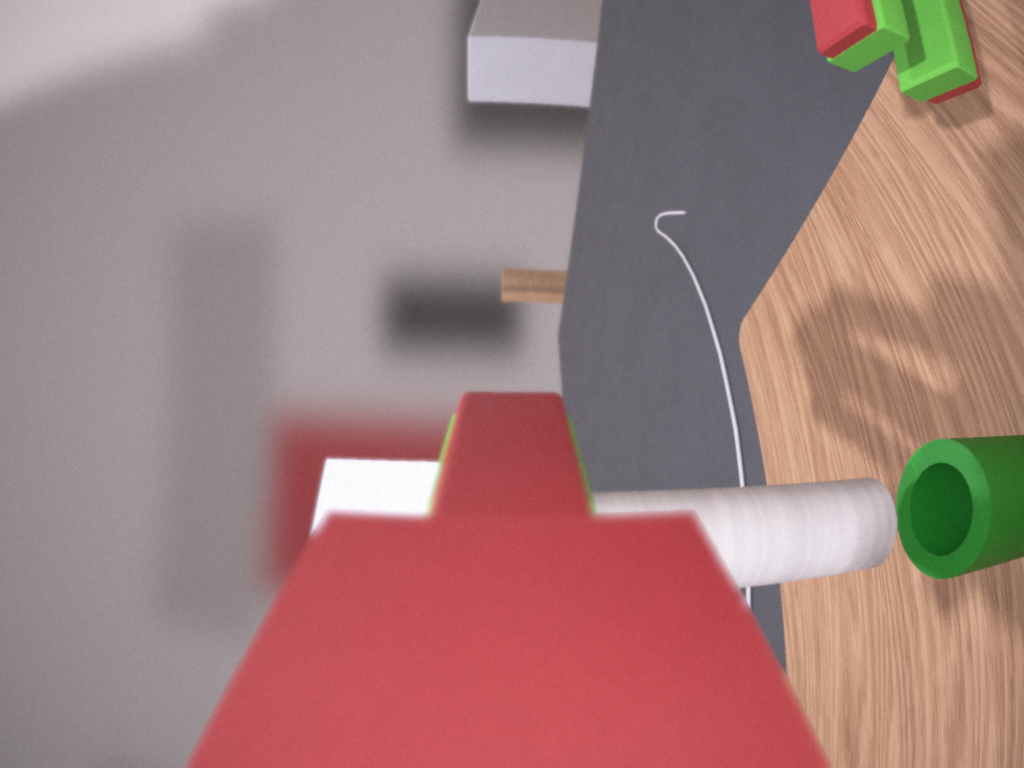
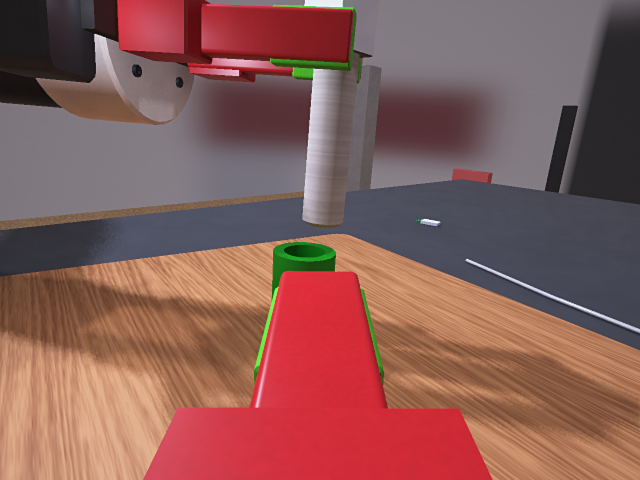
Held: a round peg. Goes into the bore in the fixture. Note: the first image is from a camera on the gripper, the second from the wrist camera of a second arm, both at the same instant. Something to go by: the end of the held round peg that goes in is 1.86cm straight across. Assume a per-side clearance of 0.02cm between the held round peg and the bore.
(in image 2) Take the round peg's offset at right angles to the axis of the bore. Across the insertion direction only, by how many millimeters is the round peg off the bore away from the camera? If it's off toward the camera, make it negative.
+4.0 mm
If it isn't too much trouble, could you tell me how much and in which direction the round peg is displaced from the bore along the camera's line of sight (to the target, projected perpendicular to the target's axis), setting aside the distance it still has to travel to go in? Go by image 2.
4.0 mm away from the camera
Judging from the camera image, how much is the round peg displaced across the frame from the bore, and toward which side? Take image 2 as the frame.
7.3 mm toward the right
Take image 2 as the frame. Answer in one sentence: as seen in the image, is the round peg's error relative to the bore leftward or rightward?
Its error is rightward.
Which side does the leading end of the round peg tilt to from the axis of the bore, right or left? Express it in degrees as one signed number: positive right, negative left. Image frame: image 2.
-1
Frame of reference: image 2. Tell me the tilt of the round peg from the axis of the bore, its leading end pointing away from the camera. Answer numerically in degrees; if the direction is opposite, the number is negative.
-1
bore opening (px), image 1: (939, 509)
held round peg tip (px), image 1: (875, 522)
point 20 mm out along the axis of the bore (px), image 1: (872, 518)
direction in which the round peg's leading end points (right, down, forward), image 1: [1.00, 0.01, 0.00]
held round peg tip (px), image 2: (322, 224)
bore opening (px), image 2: (304, 250)
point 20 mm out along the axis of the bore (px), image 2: (307, 208)
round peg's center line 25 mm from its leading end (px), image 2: (327, 169)
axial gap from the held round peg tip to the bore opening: 11.9 mm
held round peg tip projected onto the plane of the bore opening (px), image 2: (320, 249)
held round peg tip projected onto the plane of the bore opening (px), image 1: (914, 516)
